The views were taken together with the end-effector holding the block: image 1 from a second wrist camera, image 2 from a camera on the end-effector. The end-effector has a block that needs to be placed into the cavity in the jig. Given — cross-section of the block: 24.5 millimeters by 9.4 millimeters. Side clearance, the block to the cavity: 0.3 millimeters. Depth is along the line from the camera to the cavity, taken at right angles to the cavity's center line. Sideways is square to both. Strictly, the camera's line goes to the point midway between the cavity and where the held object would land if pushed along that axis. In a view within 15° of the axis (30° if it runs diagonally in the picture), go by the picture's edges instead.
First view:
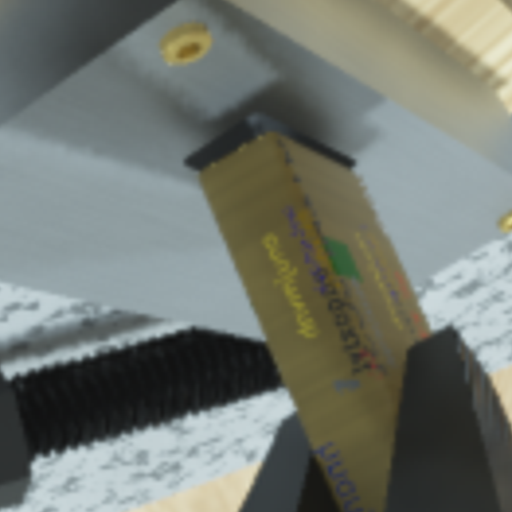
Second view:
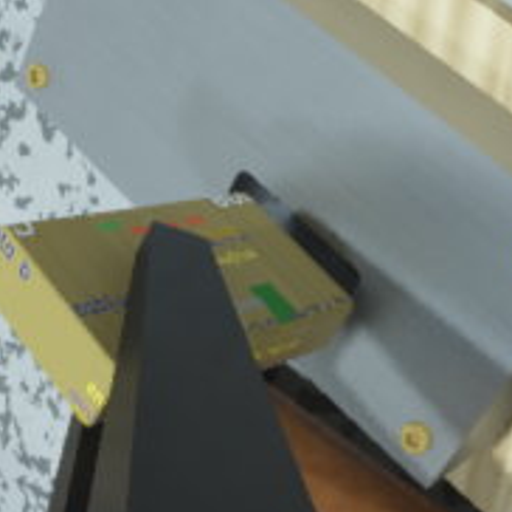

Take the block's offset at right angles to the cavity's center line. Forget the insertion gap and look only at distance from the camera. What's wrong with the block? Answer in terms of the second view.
Too close to the camera.
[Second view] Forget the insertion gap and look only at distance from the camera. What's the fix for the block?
Move it away from the camera.
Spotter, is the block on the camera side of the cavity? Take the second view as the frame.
Yes
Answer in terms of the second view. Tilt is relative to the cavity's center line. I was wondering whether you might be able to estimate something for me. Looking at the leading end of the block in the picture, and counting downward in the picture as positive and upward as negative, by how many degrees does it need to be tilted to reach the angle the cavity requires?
-3°
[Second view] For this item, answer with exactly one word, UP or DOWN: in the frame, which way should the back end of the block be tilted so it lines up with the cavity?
DOWN
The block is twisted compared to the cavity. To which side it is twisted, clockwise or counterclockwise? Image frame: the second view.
Clockwise
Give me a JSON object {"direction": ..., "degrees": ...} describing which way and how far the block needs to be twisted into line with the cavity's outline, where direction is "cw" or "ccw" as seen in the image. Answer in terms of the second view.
{"direction": "ccw", "degrees": 2}
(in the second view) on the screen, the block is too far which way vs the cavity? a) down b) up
a
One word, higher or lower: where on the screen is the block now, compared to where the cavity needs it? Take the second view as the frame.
lower
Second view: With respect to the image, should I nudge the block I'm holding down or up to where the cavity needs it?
up
